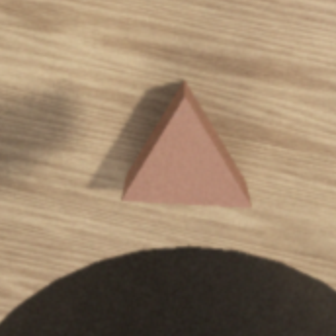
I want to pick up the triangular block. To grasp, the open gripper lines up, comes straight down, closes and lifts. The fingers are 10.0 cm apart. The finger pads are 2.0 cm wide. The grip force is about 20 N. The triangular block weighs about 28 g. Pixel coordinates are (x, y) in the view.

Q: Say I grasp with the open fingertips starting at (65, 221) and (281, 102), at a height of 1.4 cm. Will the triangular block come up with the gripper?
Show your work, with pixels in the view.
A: Way in: clear.
The fingers overlap it by 1.5 cm from their tips.
Width at the pads: 4.2 cm
Once gripped, the pads press on it head-on.
Weight: about 28 g
Center of mass: (185, 156), 0.6 cm horizontally from the middle of where it's gripped
The pads can hold that.
Answer: Yes
